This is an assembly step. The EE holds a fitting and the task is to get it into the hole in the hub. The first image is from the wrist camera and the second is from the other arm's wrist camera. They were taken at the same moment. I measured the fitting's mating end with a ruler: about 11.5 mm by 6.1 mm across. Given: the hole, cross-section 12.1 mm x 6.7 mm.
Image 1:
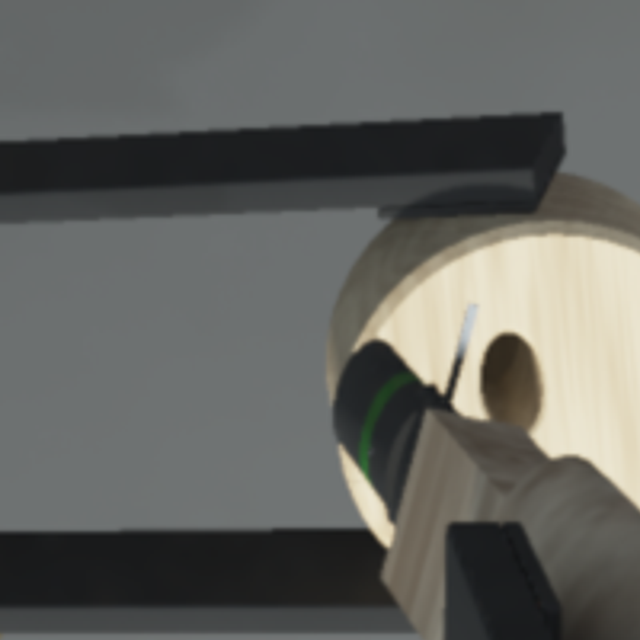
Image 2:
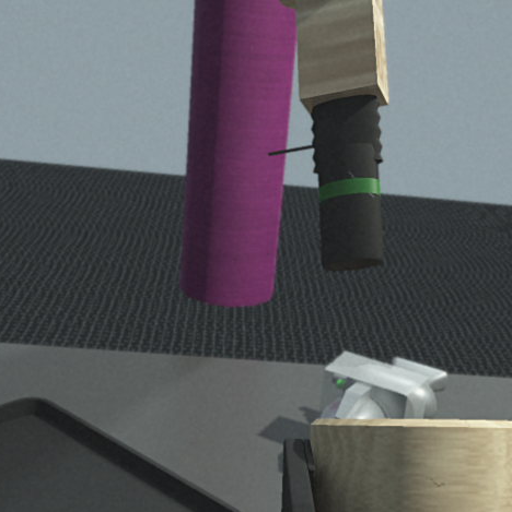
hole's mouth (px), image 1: (512, 385)
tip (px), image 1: (364, 393)
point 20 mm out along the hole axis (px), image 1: (539, 455)
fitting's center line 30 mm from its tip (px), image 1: (444, 493)
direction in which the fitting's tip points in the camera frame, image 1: [-0.19, -0.23, 0.95]
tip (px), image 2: (352, 265)
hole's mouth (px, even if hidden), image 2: (401, 419)
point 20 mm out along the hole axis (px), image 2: (401, 317)
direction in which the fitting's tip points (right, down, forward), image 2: [0.04, 0.97, -0.26]
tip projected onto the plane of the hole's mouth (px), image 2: (351, 418)
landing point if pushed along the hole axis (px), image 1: (343, 303)
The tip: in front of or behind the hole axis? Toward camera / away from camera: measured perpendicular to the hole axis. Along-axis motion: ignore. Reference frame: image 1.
in front
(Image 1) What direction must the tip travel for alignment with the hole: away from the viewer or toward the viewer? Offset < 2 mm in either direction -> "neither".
away
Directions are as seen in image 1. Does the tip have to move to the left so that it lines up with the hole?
no
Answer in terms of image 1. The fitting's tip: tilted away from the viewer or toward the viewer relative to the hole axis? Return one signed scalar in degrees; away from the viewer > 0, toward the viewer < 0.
1
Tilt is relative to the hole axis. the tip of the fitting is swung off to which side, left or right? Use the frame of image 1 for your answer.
left
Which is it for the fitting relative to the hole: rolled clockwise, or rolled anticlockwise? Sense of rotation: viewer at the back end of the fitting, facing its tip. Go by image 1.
clockwise
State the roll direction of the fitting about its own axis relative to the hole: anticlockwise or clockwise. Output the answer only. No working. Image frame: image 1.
clockwise
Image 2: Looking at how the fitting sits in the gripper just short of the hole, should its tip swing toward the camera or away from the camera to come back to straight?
Its tip should swing 8° away from the camera.
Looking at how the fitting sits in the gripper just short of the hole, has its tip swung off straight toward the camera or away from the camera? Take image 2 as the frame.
Its tip has swung 8° toward the camera.
